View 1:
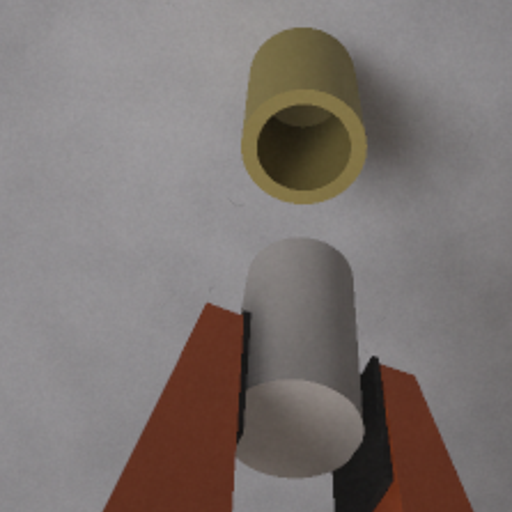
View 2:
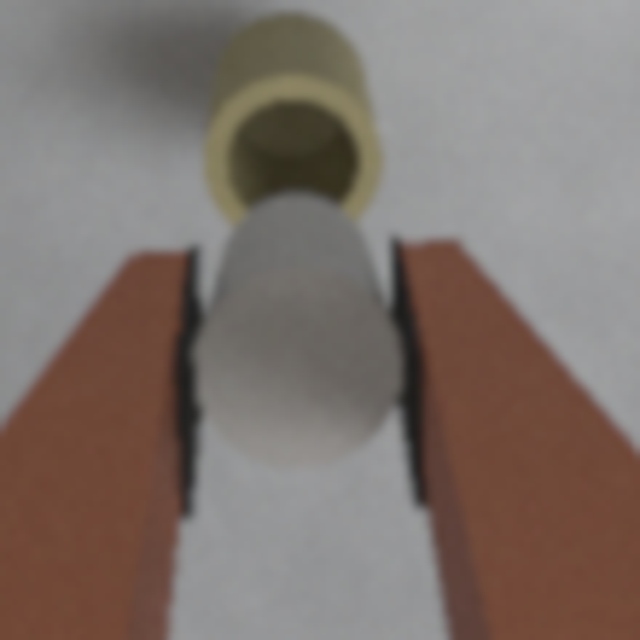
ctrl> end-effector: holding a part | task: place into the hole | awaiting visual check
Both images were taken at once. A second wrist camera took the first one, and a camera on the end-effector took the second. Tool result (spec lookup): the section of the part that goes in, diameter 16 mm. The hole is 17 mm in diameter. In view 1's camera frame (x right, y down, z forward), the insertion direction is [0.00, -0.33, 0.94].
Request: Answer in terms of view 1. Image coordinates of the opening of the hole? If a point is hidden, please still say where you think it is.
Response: (303, 148)
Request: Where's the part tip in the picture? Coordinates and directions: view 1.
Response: (300, 280)
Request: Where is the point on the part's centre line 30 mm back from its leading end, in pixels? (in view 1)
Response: (292, 429)
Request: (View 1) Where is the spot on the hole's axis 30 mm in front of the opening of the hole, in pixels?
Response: (305, 227)
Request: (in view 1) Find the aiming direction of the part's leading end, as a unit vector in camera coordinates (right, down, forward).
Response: [0.04, -0.42, 0.91]
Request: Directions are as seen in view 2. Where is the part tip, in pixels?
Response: (296, 269)
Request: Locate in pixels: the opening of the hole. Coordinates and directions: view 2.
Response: (293, 163)
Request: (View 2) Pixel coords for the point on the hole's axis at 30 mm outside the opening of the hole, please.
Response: (296, 248)
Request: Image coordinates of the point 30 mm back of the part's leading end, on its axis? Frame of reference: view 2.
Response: (298, 367)
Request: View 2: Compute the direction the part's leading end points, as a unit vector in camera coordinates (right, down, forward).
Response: [-0.04, -0.10, 0.99]
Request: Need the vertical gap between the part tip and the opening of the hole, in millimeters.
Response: 42.2 mm
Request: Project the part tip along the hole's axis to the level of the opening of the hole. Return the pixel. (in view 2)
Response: (292, 145)
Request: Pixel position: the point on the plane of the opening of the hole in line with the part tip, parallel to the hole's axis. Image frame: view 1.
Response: (299, 159)
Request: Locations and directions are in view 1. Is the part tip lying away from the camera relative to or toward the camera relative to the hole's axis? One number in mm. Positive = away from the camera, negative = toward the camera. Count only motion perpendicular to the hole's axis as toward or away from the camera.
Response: 2.1
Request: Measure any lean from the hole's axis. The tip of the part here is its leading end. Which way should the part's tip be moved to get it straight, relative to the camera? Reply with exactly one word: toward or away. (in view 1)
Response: away
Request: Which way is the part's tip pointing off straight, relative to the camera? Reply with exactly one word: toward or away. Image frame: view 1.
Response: toward
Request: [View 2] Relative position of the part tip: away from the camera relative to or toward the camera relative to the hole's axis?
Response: Toward
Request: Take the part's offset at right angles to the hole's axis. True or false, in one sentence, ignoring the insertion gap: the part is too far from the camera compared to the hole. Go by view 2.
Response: False, it is not too far from the camera.
